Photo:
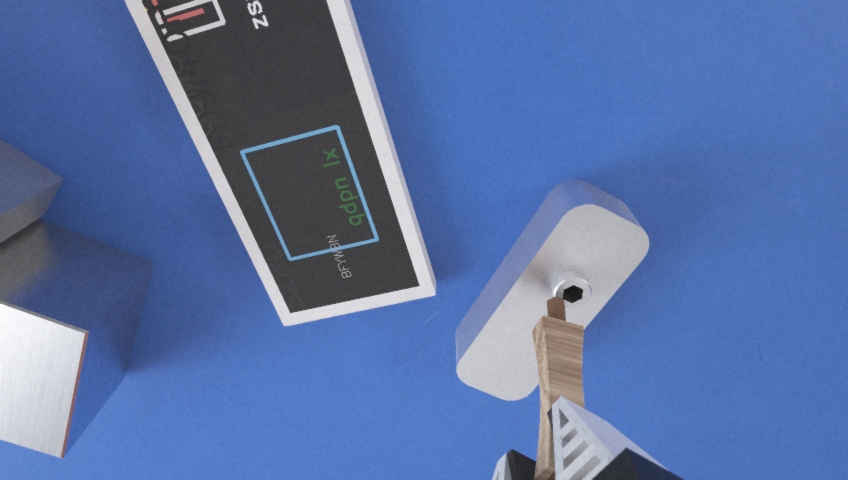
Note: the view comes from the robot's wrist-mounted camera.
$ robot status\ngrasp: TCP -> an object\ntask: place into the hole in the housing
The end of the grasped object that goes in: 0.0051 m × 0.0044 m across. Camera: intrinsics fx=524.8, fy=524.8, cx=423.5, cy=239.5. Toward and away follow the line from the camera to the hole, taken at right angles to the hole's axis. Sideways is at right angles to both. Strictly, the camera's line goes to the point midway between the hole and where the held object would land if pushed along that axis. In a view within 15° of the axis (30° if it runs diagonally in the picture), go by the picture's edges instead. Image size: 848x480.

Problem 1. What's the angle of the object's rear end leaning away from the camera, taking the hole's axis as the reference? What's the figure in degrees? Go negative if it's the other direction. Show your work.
Tip at (555, 302)
20 mm back along its center line: (559, 365)
If it were straight, that would be at (571, 352)
The difference has a component of 11.8 px further from the camera
At about 3.26 px/mm, that's 11.8 / 3.26 = 3.6 mm
Its rear end leans asin(3.6 / 20) = 10° that way, so its tip points nearer to the camera
So: 10
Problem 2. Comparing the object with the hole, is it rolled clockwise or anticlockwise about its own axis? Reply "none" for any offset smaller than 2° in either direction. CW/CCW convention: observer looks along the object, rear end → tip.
anticlockwise
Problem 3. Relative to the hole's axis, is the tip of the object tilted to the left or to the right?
right
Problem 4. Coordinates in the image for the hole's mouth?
(572, 294)
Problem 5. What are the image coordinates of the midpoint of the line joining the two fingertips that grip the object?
(551, 441)
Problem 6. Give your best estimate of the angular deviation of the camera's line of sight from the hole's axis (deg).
36°
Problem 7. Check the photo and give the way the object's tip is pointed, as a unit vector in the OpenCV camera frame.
[0.14, -0.67, 0.73]
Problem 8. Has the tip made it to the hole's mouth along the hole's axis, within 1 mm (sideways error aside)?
yes
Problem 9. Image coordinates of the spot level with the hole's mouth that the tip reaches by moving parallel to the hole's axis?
(555, 301)
